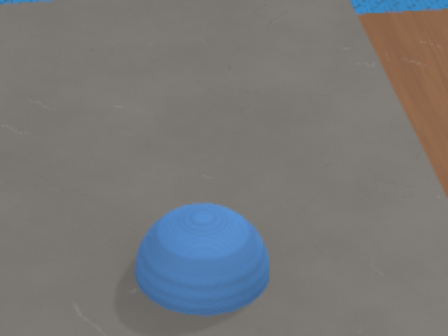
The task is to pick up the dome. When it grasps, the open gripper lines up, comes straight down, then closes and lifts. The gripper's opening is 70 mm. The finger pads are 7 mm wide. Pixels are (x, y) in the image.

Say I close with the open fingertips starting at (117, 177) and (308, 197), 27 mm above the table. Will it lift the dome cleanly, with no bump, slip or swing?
No.
